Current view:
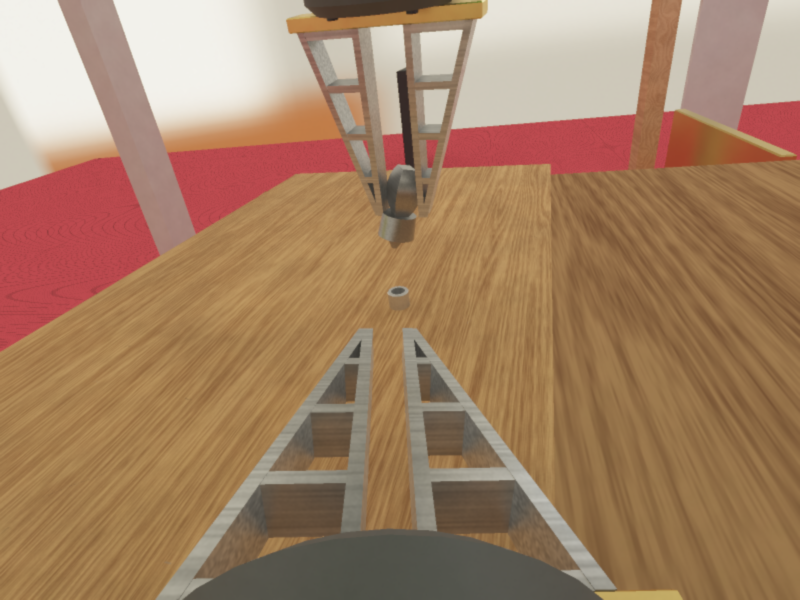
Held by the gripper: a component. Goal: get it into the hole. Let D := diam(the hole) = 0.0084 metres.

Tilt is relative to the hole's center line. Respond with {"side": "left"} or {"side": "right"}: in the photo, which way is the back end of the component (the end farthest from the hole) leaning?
{"side": "right"}
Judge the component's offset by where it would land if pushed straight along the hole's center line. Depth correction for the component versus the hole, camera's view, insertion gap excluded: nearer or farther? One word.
nearer
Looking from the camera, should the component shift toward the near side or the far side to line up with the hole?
Near side
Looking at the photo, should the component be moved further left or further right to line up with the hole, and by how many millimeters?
Further left, 1.0 mm
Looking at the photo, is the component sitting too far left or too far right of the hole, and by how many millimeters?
Too far right, 1.0 mm
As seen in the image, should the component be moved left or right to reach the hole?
Left
